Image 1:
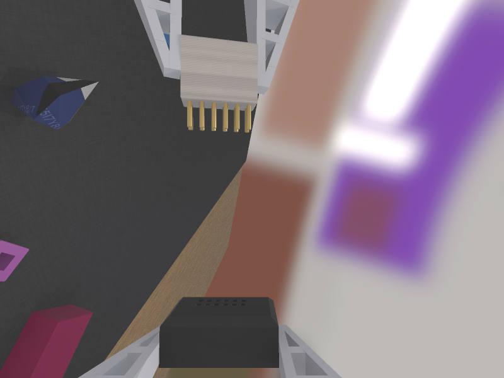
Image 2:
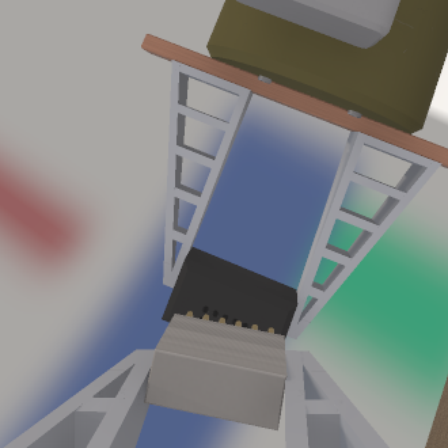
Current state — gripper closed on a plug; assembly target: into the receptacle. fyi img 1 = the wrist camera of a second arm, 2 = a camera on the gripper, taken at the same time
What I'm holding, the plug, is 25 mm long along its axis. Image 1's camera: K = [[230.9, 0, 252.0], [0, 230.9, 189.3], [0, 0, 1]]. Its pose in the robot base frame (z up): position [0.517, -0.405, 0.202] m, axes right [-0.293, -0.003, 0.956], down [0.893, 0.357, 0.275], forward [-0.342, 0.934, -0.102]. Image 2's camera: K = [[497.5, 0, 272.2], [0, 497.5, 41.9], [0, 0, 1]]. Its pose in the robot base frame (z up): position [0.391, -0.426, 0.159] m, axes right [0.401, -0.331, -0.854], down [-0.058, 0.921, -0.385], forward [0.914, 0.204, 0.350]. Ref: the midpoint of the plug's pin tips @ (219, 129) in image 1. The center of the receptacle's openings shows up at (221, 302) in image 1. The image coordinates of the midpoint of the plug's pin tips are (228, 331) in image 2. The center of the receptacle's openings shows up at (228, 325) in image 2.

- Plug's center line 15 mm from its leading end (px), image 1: (219, 79)
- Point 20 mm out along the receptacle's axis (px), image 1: (221, 252)
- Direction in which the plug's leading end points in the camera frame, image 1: [0.00, 1.00, 0.02]
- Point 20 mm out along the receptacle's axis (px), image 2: (220, 355)
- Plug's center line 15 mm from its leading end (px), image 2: (221, 362)
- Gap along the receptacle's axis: 62.5 mm
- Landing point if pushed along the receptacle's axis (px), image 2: (249, 247)
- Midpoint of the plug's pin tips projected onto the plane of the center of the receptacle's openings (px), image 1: (218, 340)
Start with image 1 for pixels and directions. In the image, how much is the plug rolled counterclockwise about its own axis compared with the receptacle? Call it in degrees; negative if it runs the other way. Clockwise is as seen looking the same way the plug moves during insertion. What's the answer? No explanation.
11
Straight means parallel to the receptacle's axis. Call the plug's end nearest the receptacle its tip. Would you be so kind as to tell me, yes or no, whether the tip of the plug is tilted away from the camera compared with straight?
Yes
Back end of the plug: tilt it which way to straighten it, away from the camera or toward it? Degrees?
Away from the camera, 4°
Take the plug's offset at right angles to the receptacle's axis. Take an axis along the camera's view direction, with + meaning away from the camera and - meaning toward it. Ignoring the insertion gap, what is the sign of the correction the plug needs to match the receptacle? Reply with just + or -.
+
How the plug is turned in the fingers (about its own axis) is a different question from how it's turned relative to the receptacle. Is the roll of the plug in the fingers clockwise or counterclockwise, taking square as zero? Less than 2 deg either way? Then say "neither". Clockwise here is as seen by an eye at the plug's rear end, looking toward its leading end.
Clockwise
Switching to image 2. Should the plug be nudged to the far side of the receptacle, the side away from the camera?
Yes
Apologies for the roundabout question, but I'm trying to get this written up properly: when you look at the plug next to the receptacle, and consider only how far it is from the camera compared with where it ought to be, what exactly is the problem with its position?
It's too close to the camera
